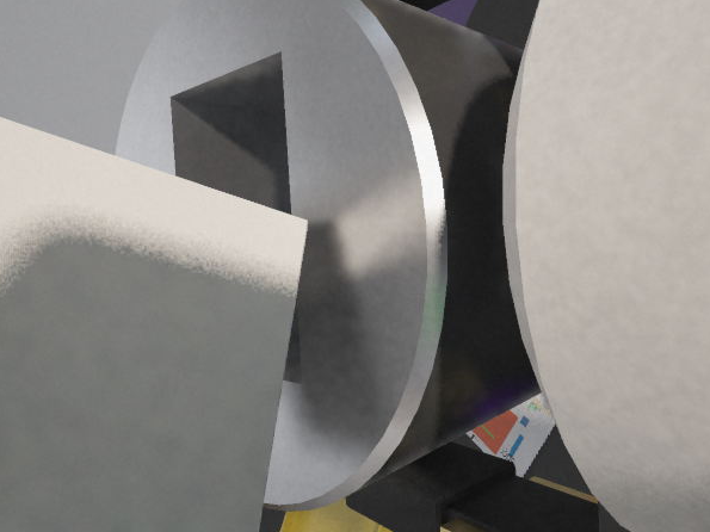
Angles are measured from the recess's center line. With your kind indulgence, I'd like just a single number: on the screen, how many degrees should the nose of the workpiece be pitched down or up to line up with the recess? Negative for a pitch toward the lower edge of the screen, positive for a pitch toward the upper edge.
+16°
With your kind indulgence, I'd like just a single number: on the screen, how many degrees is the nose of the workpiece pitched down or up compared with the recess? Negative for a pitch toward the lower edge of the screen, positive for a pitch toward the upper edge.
-16°
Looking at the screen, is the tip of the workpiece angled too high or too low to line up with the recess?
Too low
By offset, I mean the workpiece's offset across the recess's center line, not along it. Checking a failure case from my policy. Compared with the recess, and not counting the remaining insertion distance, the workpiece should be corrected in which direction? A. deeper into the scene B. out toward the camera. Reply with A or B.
A
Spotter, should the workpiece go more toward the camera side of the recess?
No
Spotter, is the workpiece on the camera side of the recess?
Yes
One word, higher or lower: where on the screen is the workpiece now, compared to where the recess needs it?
lower
